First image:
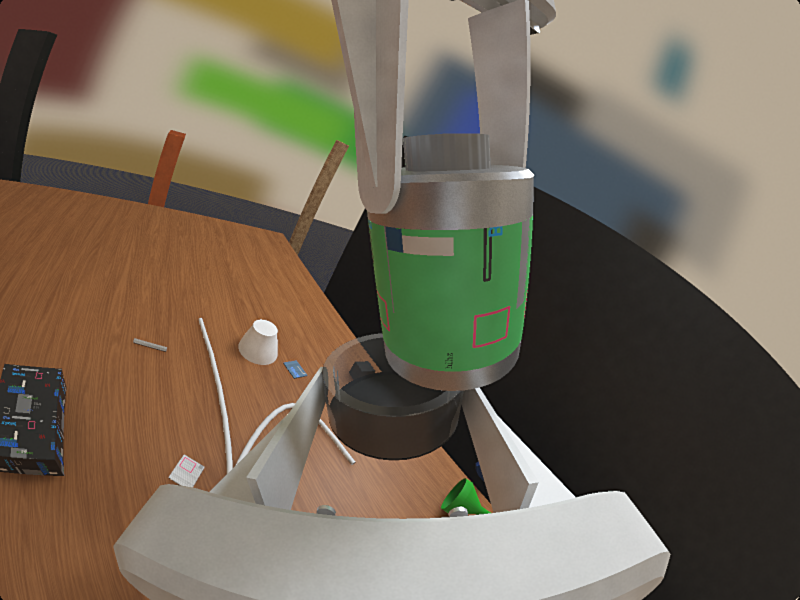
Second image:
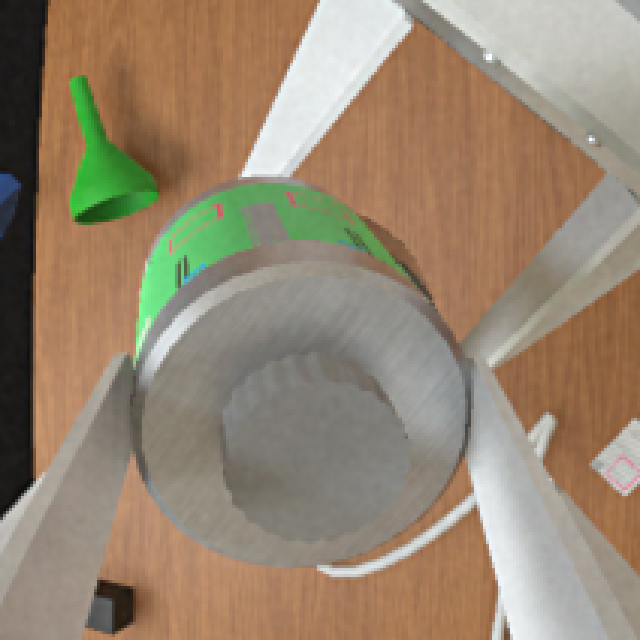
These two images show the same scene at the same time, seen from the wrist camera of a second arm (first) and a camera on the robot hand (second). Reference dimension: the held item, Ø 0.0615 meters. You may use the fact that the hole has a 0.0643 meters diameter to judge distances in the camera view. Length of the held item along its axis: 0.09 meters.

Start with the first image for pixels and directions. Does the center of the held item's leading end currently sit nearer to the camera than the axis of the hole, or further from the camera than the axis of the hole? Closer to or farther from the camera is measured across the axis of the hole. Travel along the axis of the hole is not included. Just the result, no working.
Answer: Nearer
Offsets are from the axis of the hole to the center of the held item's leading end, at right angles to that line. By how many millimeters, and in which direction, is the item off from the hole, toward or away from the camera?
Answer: 11.6 mm toward the camera
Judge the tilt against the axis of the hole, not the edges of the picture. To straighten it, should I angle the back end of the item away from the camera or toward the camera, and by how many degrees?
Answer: Away from the camera, 5.5 degrees
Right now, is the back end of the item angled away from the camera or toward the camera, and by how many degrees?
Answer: Toward the camera, 5.5 degrees
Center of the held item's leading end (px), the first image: [452, 347]
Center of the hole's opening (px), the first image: [394, 366]
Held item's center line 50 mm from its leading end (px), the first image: [451, 241]
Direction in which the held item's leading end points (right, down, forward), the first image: [0.09, 0.89, 0.46]
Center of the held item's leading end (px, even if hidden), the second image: [263, 292]
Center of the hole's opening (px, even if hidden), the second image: [312, 361]
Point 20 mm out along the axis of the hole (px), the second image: [313, 390]
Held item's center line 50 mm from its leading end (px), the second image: [287, 369]
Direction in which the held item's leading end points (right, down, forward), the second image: [-0.15, -0.18, 0.97]
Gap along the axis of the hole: 20.8 mm
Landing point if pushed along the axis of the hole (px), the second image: [266, 268]
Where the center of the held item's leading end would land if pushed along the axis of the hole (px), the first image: [447, 383]
